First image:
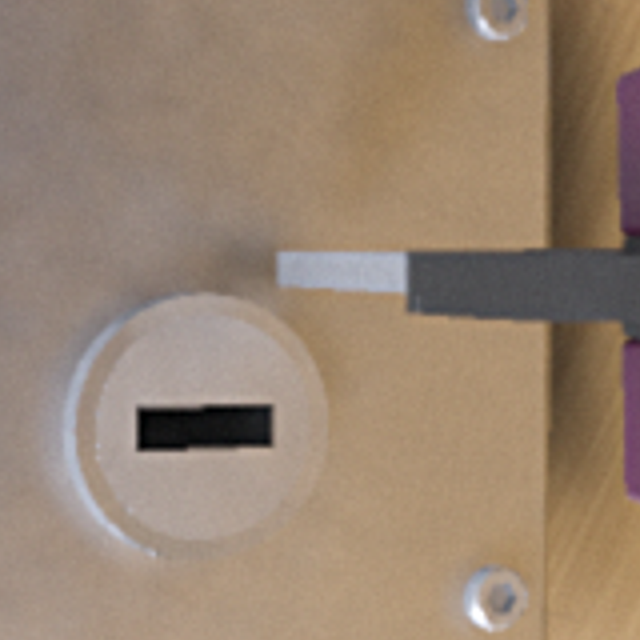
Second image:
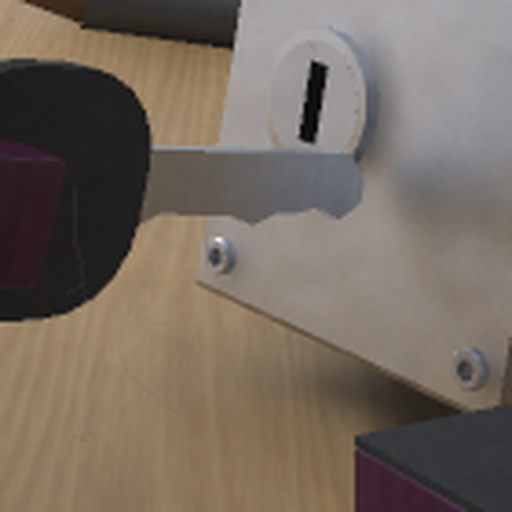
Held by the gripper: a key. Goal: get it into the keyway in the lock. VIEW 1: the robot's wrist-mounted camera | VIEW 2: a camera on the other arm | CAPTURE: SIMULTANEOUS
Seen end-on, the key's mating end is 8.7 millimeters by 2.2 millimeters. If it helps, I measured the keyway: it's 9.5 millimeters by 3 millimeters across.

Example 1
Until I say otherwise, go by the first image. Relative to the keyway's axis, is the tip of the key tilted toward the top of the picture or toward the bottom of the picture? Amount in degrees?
Up, 1 degree
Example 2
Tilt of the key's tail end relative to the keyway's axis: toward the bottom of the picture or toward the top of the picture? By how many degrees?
Down, 1 degree
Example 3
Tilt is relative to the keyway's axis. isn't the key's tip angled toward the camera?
no
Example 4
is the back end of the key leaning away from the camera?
no
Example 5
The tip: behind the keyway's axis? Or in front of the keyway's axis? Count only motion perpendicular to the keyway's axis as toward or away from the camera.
Behind
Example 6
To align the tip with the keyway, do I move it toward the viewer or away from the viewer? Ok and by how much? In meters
Toward, 0.0068 m
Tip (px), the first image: (321, 267)
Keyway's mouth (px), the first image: (206, 427)
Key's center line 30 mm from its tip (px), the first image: (541, 276)
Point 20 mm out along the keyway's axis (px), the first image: (351, 444)
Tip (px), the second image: (356, 189)
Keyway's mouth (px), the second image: (313, 102)
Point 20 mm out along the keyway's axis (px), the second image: (178, 106)
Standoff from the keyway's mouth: 0.0014 m
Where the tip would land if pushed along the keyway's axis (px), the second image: (365, 189)
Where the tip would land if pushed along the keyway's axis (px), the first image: (312, 267)
